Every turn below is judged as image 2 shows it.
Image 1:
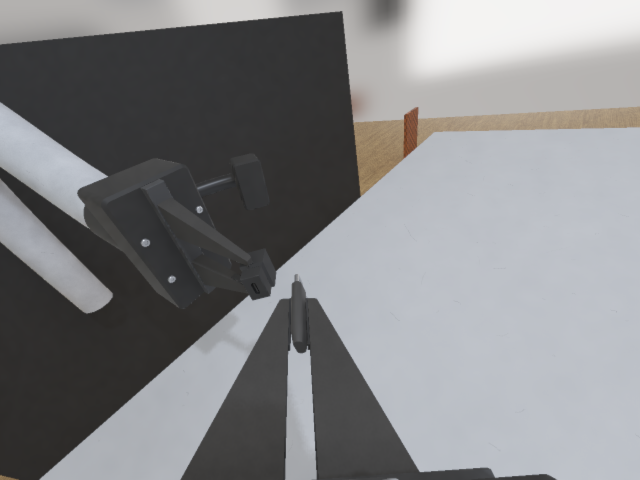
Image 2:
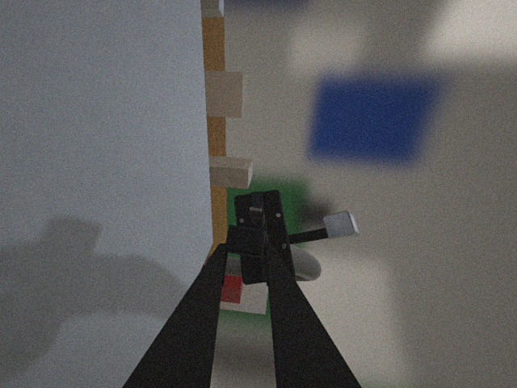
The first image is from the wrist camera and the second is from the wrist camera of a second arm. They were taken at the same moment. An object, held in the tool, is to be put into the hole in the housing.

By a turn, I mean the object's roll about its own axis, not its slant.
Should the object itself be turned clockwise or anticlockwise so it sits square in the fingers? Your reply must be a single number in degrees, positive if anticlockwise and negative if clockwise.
19

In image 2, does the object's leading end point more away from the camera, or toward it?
Toward
